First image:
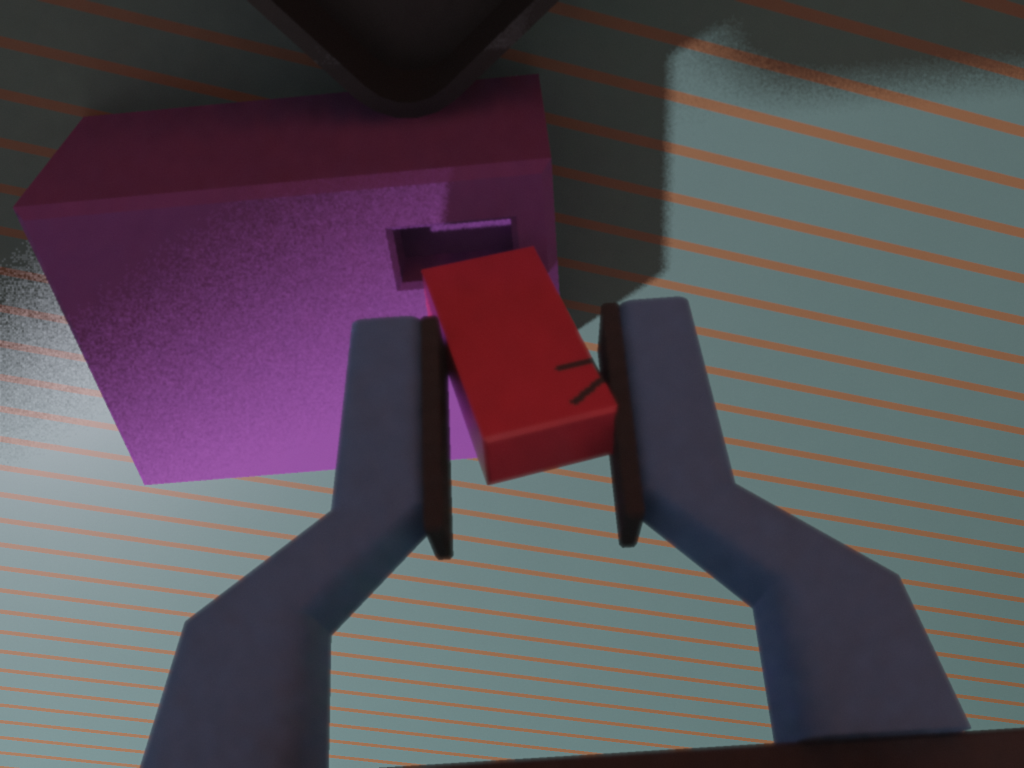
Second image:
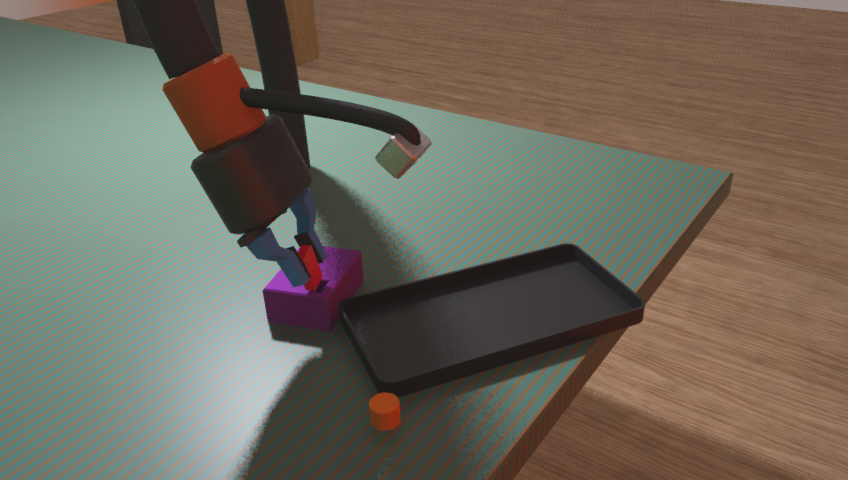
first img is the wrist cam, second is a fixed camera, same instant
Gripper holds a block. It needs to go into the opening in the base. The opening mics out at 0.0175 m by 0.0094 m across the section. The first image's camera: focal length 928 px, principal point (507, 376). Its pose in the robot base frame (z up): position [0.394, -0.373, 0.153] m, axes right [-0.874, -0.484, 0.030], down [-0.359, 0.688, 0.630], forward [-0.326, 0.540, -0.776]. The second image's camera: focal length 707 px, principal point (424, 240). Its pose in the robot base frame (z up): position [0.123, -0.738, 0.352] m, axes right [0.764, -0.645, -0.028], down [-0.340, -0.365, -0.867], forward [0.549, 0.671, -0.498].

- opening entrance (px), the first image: (455, 254)
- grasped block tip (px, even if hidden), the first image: (479, 279)
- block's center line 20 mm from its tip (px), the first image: (517, 367)
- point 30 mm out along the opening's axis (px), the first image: (451, 381)
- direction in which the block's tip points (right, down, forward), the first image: [-0.27, -0.65, 0.71]
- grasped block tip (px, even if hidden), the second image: (314, 283)
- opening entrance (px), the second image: (319, 285)
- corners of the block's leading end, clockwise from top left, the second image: (314, 276), (322, 276), (315, 290), (306, 289)
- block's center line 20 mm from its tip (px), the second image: (307, 265)
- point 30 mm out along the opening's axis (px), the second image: (315, 254)
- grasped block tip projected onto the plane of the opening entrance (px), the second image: (315, 287)
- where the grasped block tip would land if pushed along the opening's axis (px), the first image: (479, 263)
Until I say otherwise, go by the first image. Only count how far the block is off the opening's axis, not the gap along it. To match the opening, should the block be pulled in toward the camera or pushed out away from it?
Pulled in
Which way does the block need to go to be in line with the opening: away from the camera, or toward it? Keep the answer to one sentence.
It needs to go toward the camera.
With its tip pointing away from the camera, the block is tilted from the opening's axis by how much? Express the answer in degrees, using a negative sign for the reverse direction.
-3
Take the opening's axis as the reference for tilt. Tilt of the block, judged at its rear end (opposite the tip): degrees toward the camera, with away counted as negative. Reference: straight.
-3°
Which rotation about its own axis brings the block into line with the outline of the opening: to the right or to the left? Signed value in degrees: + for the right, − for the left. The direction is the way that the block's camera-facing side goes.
-1
